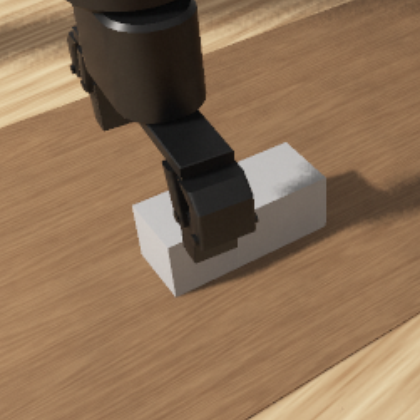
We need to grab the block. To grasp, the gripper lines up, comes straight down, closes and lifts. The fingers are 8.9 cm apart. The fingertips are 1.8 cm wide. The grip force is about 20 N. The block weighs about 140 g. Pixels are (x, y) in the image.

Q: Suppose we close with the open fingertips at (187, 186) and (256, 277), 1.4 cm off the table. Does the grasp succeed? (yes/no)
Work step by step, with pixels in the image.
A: Way in: clear.
The fingers overlap it by 2.3 cm from their tips.
Width at the pads: 4.1 cm
Once gripped, the pads press on it head-on.
Weight: about 140 g
Center of mass: (233, 216), 0.9 cm horizontally from the middle of where it's gripped
The pads can hold that.
Answer: yes
